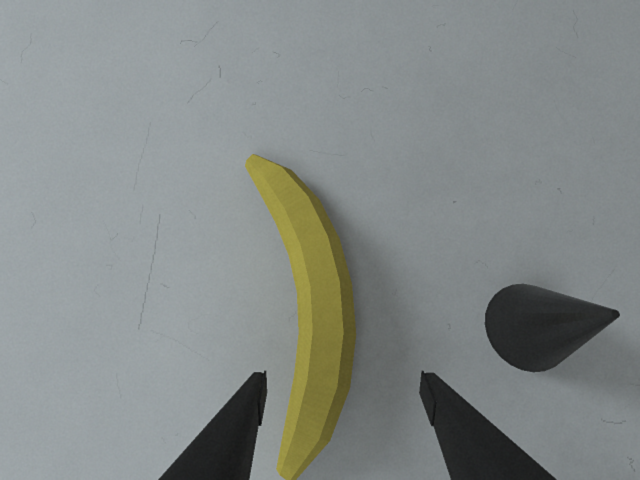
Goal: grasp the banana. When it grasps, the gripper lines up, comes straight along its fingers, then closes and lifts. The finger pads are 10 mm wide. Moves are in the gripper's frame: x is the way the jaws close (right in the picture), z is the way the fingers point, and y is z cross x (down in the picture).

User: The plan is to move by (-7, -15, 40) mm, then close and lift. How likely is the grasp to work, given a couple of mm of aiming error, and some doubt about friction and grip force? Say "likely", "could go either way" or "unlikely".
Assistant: could go either way
